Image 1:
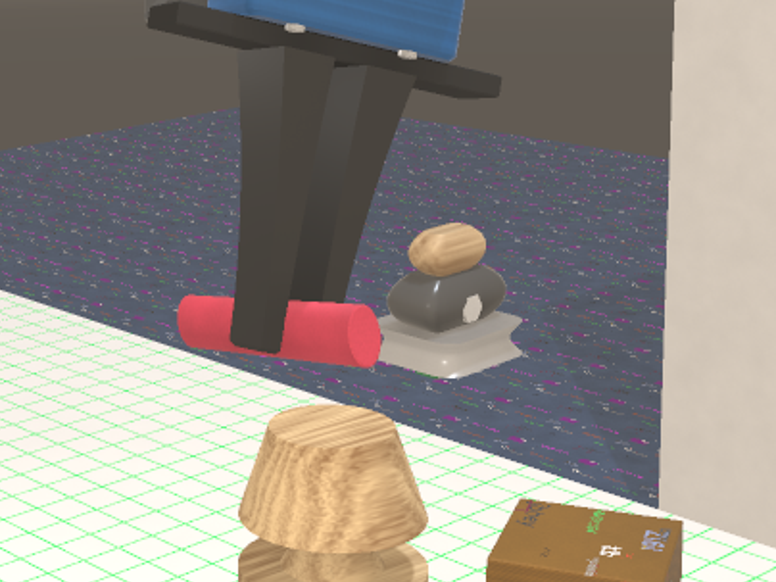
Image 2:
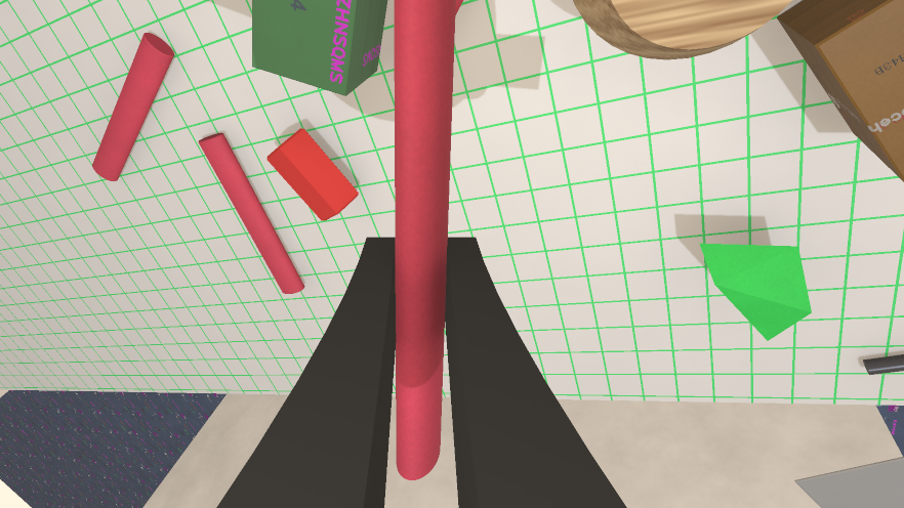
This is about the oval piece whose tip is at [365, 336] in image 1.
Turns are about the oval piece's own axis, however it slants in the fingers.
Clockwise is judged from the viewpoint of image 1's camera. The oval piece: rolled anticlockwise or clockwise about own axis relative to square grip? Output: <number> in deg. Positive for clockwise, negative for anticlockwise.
-16.5

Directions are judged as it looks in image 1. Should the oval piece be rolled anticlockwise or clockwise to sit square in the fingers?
clockwise

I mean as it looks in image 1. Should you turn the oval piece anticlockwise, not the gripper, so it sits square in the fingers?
no
